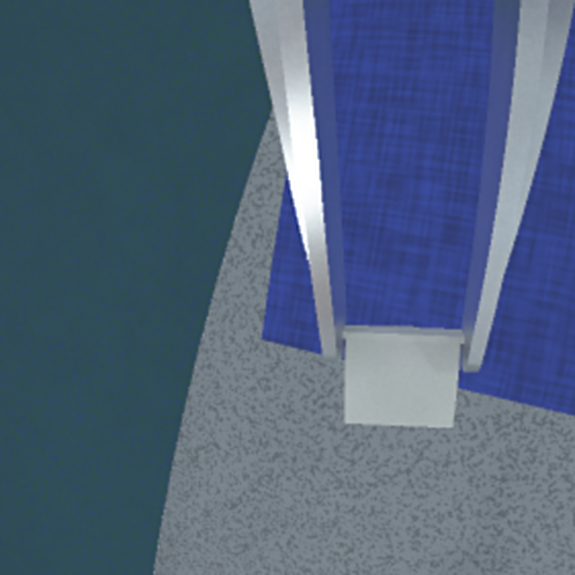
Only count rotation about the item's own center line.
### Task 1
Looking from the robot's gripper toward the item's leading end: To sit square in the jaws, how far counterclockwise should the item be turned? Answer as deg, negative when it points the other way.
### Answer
-1
